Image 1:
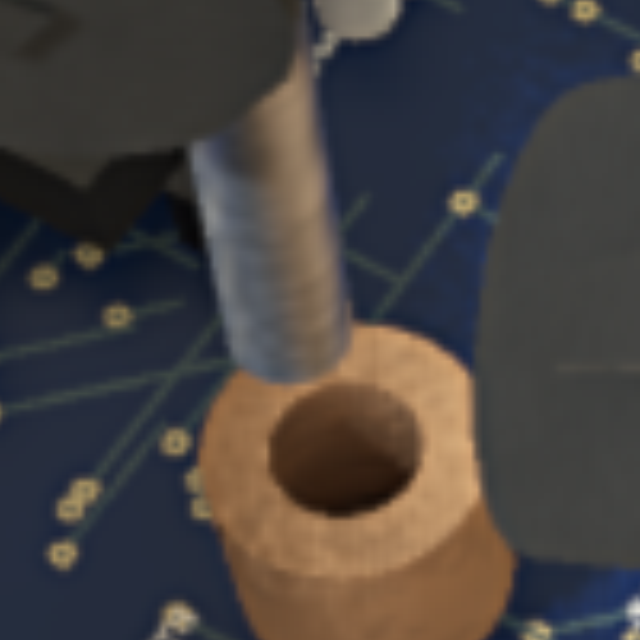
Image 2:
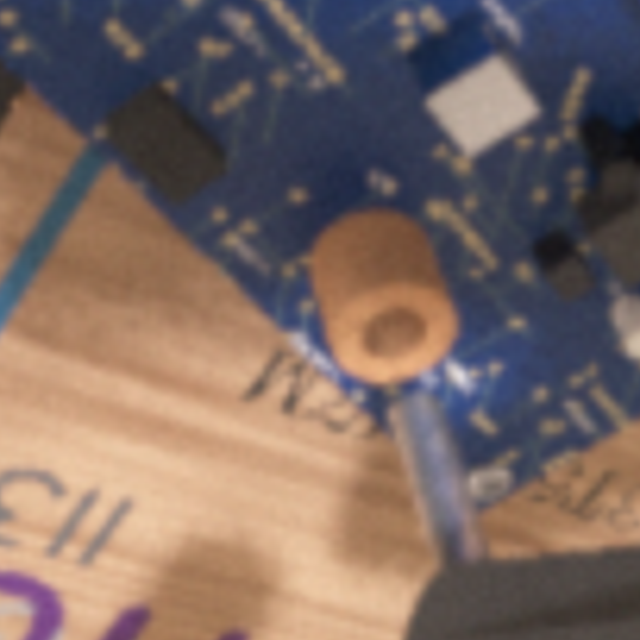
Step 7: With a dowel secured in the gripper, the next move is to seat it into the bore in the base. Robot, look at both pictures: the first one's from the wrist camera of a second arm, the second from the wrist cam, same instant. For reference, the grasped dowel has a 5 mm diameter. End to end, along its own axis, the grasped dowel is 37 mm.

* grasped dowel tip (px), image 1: [291, 335]
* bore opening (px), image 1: [346, 449]
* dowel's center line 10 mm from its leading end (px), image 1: [268, 202]
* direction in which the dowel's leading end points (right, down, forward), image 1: [-0.13, 0.50, 0.85]
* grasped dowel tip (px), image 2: [415, 409]
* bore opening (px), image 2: [394, 334]
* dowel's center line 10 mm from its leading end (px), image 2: [441, 490]
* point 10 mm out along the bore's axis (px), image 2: [416, 404]
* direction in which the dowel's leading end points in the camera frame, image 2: [-0.26, -0.80, 0.55]
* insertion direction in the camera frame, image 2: [-0.25, -0.77, 0.59]
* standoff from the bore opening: 11.8 mm
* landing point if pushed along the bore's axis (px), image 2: [389, 326]
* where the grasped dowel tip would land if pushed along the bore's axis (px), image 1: [328, 468]
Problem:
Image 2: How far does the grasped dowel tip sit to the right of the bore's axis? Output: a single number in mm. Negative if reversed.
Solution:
-0.2
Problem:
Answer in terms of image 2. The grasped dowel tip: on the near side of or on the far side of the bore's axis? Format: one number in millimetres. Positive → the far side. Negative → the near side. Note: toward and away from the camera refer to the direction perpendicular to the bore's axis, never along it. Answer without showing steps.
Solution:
-1.1
